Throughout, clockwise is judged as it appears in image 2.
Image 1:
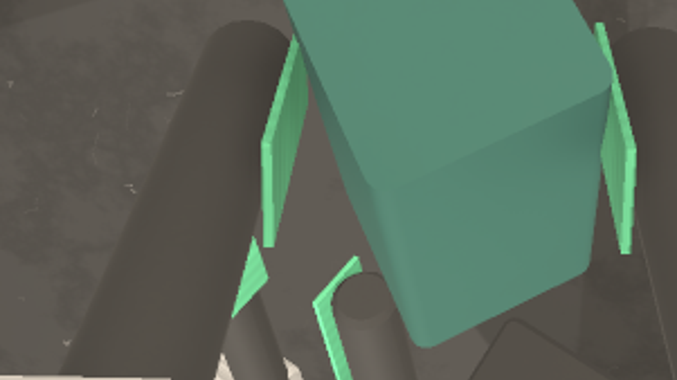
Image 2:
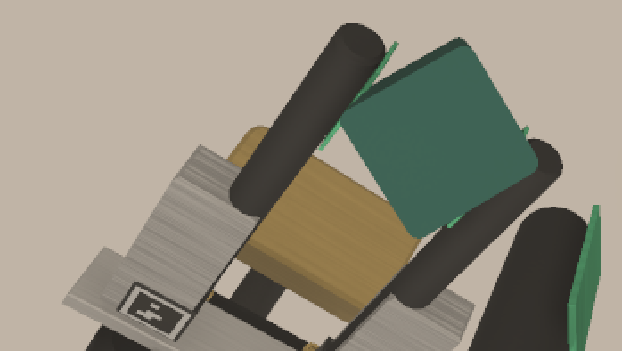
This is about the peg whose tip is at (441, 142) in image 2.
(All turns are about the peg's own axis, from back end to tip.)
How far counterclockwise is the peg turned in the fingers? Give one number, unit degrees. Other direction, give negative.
-26
